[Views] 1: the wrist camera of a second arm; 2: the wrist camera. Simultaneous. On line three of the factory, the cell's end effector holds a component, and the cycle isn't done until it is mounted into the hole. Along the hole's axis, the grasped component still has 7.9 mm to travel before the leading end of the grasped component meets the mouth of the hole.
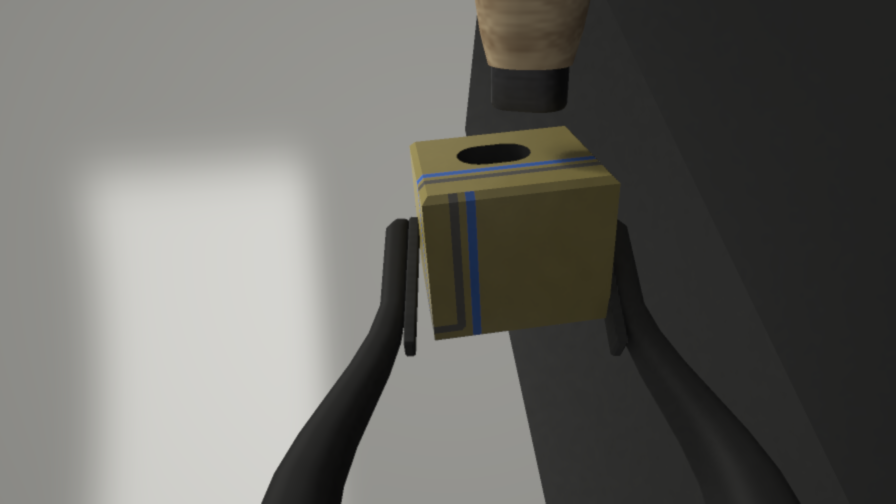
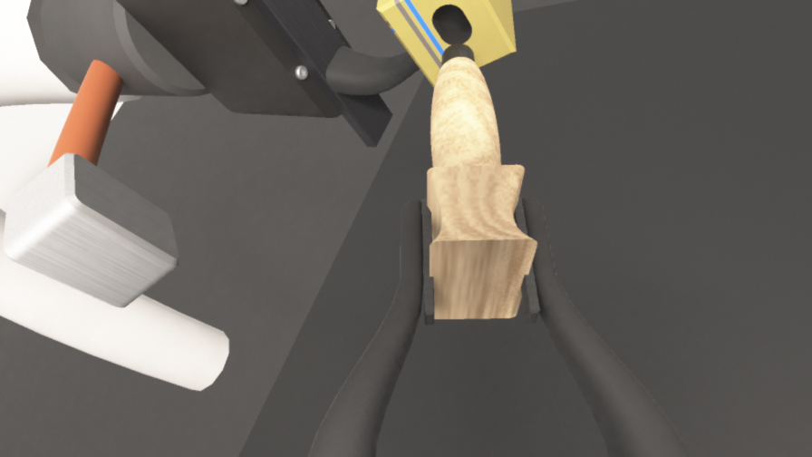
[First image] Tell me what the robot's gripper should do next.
Tilt the component's back end 3 degrees closer to the camera, pivoting on its leading end. Twist it 31 degrees counterclockwise, as seen from its back end. Move the component 6 mm left. Then guide it straight in.
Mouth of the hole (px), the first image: (493, 153)
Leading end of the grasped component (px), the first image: (528, 105)
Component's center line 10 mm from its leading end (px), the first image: (530, 39)
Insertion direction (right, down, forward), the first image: [0.07, 0.86, 0.51]
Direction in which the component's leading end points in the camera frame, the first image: [0.03, 0.89, 0.46]
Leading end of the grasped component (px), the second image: (457, 62)
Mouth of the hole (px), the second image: (452, 25)
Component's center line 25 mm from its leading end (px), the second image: (463, 131)
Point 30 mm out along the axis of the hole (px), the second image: (451, 103)
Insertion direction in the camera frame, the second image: [0.06, -0.81, 0.58]
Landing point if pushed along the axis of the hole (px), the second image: (457, 44)
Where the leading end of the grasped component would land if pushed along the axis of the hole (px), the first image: (528, 153)
